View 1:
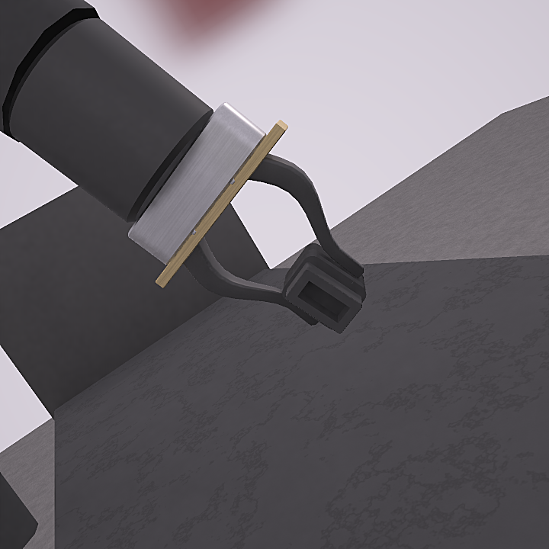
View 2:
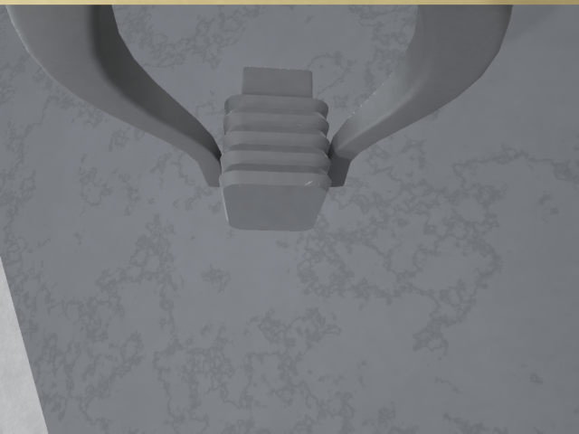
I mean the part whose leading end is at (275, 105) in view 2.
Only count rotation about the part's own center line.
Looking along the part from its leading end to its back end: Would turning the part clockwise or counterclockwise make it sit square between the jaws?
clockwise
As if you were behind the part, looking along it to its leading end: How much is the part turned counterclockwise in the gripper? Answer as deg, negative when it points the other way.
-5
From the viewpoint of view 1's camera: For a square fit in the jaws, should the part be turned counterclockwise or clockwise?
clockwise
